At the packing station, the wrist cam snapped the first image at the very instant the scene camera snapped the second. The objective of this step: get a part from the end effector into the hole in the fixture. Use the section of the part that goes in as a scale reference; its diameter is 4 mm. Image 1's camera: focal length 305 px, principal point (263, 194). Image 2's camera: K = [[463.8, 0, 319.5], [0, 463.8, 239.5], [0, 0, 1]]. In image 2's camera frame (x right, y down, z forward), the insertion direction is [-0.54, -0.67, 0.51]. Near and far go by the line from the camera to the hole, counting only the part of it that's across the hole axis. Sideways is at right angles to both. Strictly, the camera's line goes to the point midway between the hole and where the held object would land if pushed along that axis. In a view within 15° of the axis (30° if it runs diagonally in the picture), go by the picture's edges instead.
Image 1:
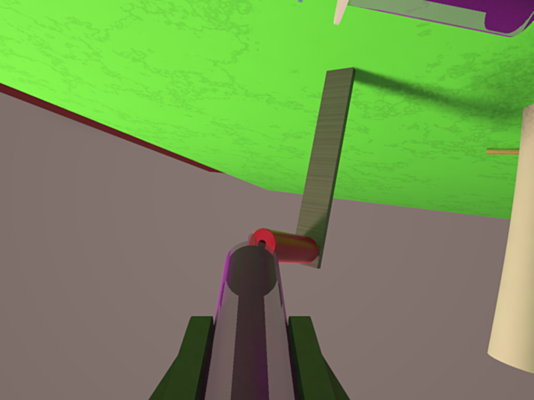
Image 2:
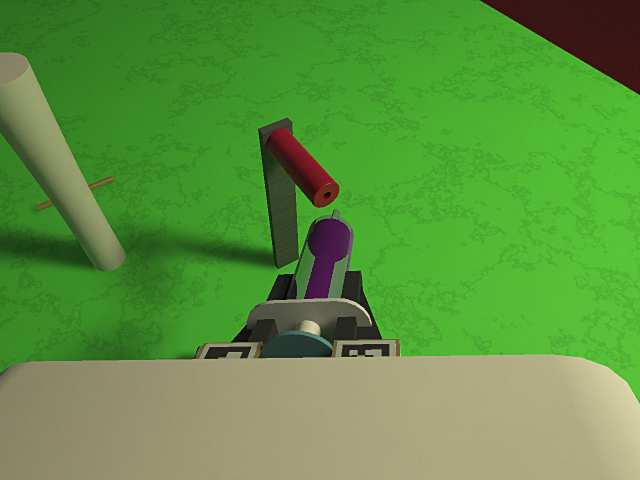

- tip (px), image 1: (252, 237)
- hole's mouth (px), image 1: (261, 244)
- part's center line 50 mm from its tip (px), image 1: (250, 321)
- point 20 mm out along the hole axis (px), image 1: (232, 241)
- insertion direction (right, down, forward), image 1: [0.55, 0.20, 0.81]
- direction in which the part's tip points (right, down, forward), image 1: [-0.03, -0.31, 0.95]
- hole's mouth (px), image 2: (326, 195)
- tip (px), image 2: (336, 212)
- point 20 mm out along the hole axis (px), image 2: (352, 224)
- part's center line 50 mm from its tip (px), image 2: (322, 272)
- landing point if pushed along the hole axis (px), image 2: (326, 200)
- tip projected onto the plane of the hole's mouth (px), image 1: (263, 238)

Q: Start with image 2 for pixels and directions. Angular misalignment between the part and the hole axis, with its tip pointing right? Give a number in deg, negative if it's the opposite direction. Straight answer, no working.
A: 21

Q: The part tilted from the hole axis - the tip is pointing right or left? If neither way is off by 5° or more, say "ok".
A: right

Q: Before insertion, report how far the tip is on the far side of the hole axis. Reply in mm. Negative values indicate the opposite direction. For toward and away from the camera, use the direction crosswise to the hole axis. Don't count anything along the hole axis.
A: 2.2

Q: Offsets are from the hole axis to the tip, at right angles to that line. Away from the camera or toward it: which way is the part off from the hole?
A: away

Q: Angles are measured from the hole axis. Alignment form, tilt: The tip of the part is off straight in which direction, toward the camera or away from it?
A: The tip is off straight by 42° away from the camera.

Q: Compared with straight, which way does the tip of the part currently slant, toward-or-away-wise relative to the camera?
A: Away from the camera
